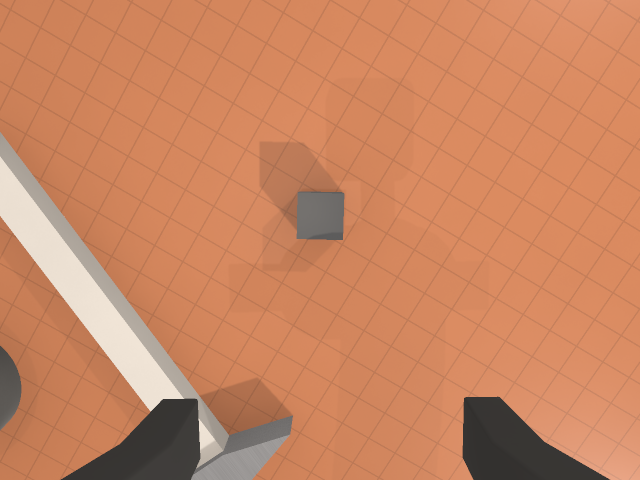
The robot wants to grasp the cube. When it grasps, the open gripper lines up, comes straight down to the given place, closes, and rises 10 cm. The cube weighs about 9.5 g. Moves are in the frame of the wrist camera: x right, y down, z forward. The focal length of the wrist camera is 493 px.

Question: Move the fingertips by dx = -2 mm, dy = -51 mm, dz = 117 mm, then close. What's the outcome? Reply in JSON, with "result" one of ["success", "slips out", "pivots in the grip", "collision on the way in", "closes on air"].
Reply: {"result": "success"}

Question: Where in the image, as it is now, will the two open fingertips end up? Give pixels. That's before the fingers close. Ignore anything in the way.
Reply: (252, 233) and (389, 232)
